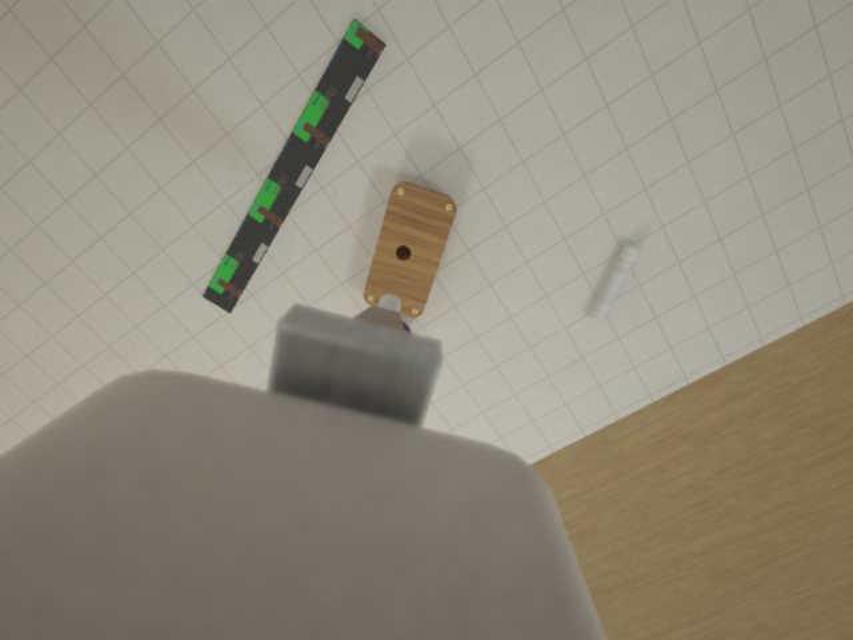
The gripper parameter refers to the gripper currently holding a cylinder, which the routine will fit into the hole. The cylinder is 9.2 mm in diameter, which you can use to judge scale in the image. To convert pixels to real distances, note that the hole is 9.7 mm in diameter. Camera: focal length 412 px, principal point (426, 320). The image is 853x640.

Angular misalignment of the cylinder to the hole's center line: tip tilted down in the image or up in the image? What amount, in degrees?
Can't tell exactly from this view: probably between 10.0° up and 20.0° down. A closer look or another angle would help.

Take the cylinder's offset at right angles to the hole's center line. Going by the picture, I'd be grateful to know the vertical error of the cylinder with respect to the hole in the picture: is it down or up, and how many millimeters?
Down, 4.9 mm

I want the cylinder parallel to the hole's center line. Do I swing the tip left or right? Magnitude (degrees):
Can't tell exactly from this view: probably between 16.0° left and 13.0° right. I'd look again from closer, or from another side.
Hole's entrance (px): (403, 253)
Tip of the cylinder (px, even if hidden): (390, 303)
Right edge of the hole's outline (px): (411, 253)
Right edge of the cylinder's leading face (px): (399, 303)
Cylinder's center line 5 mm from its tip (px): (389, 307)
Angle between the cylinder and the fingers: 0.0°
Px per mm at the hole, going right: 1.6
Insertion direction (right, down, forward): [0.00, -0.35, 0.94]

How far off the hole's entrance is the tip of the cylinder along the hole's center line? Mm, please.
Unclear from nearly end-on: roughly 78 to 105 mm. A side view would settle it.
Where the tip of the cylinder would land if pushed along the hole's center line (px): (402, 260)
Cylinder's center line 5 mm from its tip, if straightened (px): (389, 307)
